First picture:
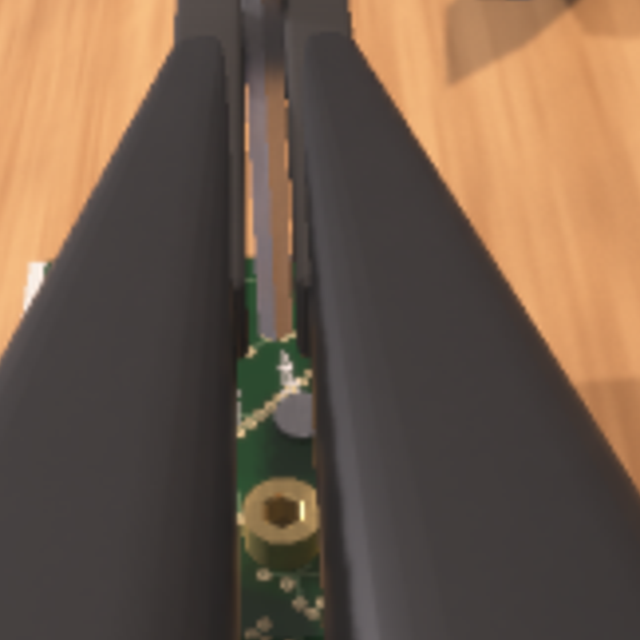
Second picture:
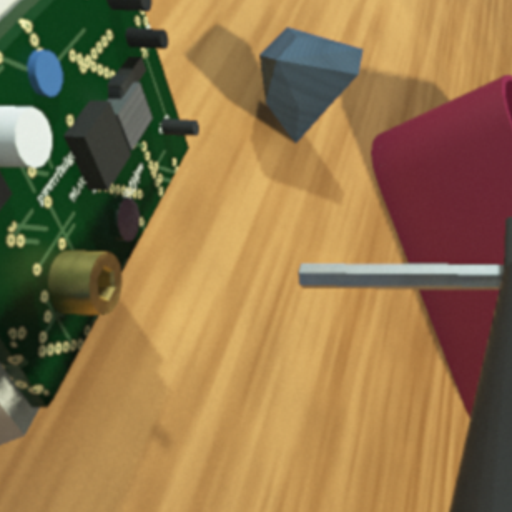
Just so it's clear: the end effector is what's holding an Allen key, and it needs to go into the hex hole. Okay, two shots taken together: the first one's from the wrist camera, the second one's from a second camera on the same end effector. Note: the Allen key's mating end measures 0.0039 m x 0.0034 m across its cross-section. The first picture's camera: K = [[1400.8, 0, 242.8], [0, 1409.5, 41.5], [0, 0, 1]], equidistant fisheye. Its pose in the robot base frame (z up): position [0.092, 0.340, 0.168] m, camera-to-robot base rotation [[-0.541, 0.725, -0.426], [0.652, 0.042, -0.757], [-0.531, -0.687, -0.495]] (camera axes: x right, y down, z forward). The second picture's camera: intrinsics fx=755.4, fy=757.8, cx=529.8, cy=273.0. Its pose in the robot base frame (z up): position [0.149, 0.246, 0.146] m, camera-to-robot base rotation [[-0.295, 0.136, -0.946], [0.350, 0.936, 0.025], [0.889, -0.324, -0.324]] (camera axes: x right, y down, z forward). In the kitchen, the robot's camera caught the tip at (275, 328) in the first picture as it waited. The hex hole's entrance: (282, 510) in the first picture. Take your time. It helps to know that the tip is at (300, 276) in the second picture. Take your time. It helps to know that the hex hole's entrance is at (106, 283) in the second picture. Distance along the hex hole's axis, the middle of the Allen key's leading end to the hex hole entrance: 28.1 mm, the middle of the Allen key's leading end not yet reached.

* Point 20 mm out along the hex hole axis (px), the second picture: (242, 288)
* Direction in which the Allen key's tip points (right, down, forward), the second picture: [-1.00, -0.01, -0.05]
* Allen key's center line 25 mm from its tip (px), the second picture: (465, 277)

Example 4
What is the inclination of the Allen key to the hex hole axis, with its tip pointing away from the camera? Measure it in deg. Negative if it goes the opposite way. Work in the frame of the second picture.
-1

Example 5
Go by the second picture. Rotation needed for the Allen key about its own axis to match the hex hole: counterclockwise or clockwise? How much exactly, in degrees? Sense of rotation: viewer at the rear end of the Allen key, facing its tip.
Hard to tell from this view: probably between 19 degrees clockwise and 9 degrees counterclockwise. A closer look or another angle would help.
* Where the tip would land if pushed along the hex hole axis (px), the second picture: (112, 269)

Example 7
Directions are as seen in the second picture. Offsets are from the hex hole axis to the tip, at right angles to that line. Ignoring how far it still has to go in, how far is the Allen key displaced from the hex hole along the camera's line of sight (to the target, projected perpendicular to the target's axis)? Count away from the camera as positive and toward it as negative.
+2 mm

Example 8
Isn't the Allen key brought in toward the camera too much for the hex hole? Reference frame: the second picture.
No
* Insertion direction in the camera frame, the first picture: [0.03, 0.81, 0.58]
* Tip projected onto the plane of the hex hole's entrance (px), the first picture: (279, 491)
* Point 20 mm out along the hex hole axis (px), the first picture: (280, 399)
